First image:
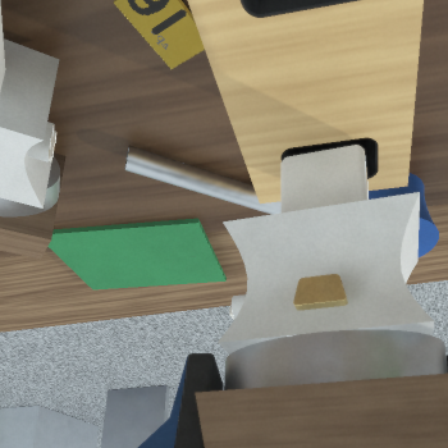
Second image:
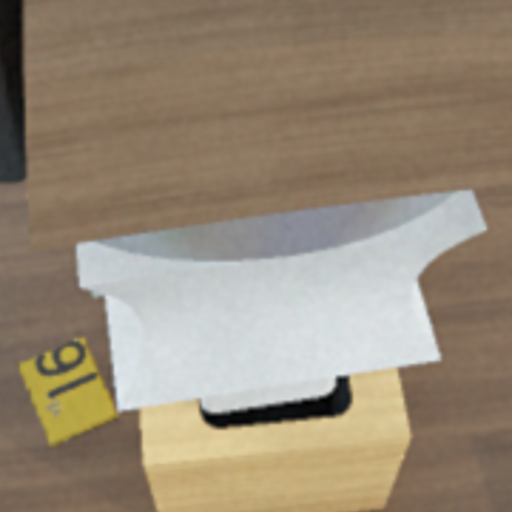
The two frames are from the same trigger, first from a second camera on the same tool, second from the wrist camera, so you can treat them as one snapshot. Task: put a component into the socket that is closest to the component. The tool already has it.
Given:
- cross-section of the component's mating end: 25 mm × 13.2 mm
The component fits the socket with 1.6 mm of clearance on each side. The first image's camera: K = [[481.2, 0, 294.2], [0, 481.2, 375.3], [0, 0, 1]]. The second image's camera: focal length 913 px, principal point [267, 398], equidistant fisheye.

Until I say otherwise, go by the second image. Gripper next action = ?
Roll the component 3° clockwise, as seen from its back end. Shift the component 1.9 mm right. Then slide it straight in.

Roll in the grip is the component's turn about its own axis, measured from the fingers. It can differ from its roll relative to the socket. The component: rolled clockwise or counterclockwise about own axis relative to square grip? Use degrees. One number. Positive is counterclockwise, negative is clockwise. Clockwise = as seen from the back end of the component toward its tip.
10
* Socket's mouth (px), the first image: [330, 164]
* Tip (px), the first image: [324, 166]
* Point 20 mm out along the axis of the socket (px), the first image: [332, 219]
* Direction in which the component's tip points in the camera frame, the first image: [-0.01, -0.95, 0.31]
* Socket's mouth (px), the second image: [273, 382]
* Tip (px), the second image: [263, 374]
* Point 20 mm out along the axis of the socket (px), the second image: [275, 328]
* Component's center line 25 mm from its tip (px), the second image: [264, 304]
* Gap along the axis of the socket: 1.4 mm
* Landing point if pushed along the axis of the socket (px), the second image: [263, 378]
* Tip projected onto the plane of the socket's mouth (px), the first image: [324, 162]
